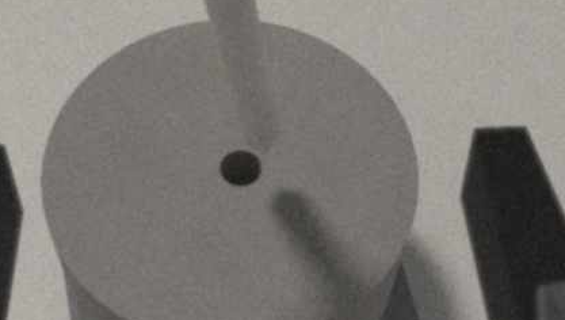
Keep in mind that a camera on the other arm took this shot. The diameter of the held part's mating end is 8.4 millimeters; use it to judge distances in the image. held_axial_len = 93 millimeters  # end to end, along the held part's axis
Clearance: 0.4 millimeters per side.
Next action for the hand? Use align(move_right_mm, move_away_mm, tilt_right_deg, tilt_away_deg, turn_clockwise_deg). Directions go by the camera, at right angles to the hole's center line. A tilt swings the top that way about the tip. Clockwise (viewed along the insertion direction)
align(-4.9, 2.4, 8, 3, 0)
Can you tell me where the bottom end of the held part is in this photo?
[264, 148]
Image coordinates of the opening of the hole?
[240, 168]
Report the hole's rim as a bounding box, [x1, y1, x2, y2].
[219, 150, 261, 186]
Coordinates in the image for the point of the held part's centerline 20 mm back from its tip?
[252, 97]
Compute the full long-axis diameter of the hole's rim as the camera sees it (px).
42
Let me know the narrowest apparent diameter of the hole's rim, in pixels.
36
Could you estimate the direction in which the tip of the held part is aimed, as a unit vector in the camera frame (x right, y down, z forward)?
[0.13, 0.41, 0.90]
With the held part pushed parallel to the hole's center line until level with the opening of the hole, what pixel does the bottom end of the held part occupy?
[262, 178]
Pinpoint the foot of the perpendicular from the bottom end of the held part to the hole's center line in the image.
[241, 138]
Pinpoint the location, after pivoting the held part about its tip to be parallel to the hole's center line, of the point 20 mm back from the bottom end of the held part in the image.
[266, 93]
